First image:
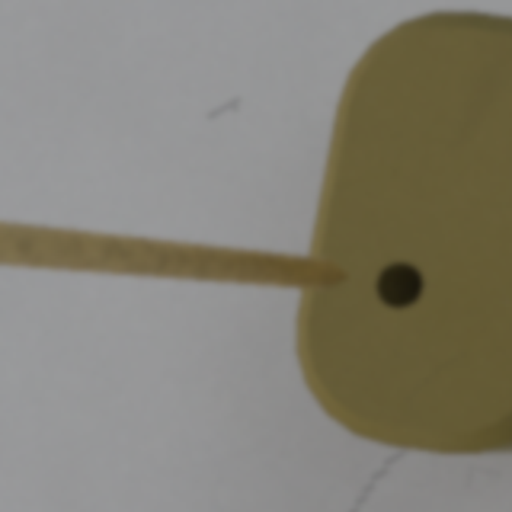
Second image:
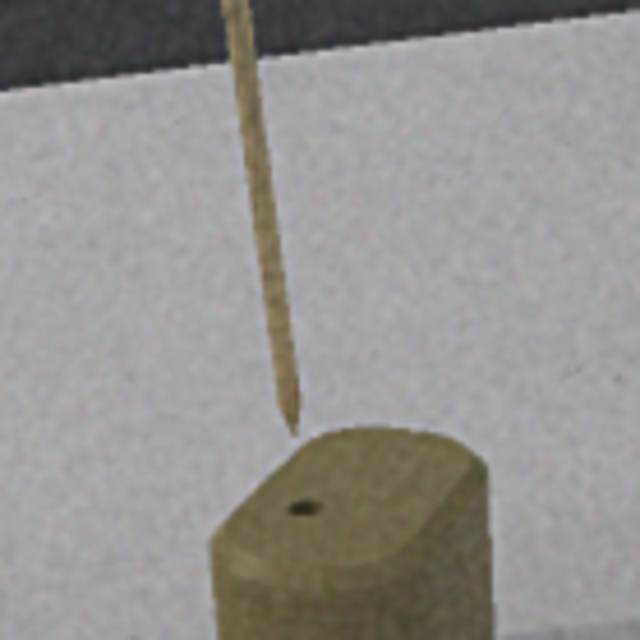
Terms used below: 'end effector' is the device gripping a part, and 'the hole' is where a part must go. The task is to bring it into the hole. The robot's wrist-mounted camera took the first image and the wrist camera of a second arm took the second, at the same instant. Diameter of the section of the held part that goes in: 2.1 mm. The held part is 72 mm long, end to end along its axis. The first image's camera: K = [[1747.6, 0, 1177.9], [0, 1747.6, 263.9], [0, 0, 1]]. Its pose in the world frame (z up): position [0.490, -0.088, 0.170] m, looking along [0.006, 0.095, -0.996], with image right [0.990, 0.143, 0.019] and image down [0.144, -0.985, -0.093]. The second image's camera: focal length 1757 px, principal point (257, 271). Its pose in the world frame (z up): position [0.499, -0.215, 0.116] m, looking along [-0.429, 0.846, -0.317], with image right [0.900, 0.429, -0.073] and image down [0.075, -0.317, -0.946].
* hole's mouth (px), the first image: (399, 285)
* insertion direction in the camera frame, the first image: [-0.02, 0.09, 1.00]
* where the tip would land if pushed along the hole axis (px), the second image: (299, 507)
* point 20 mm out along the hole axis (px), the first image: (257, 258)
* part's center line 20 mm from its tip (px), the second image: (265, 226)
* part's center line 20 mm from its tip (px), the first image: (165, 259)
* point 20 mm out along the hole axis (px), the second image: (290, 300)
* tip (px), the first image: (346, 276)
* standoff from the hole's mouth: 7.1 mm
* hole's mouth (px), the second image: (305, 507)
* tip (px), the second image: (294, 436)
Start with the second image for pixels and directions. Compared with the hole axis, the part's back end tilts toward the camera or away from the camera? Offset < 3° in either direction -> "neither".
neither
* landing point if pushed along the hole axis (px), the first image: (391, 285)
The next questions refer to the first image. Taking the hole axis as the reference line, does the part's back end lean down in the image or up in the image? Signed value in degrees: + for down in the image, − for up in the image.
2.6
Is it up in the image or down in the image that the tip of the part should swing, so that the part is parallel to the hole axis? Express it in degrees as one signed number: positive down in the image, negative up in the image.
2.6
